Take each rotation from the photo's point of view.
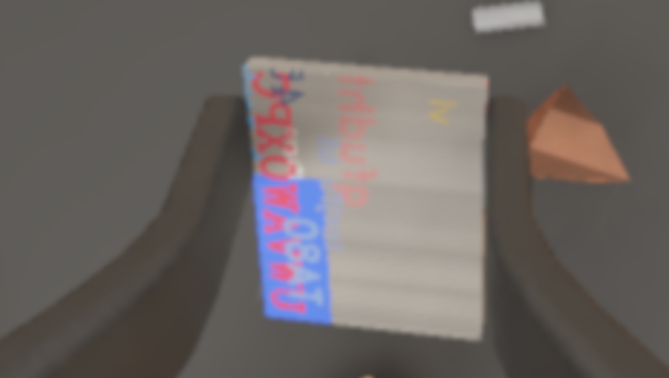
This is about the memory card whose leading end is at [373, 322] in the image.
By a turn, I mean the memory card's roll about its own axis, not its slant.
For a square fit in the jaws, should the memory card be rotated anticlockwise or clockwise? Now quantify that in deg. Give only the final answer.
Anticlockwise, 8°
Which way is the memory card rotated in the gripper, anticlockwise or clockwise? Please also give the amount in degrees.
Clockwise, 8°
